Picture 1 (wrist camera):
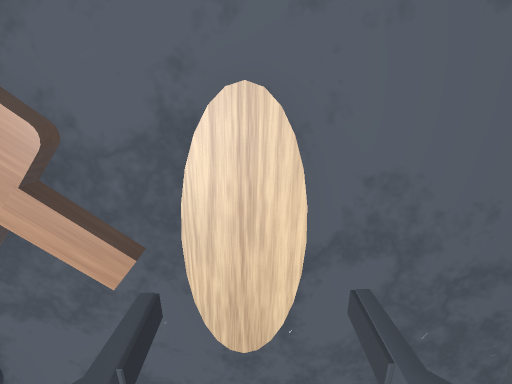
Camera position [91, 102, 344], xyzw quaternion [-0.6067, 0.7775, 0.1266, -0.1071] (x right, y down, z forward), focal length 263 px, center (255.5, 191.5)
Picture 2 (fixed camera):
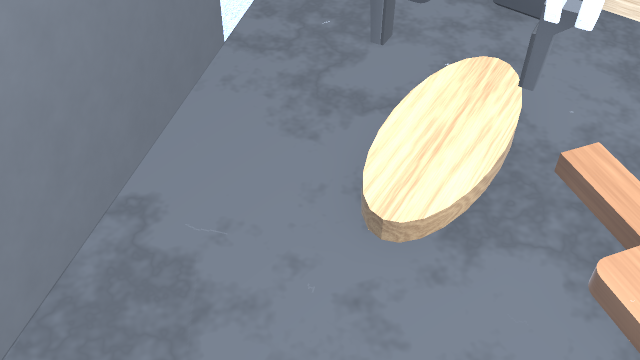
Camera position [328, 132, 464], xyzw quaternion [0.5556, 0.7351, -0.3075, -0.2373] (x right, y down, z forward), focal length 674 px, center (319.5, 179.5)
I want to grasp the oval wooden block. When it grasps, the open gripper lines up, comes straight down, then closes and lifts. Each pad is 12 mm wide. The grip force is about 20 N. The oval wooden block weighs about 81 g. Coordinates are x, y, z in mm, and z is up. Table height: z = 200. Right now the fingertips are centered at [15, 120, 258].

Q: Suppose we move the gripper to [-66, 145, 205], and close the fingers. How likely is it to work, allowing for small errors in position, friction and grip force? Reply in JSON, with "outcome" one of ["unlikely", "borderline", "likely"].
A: {"outcome": "unlikely"}
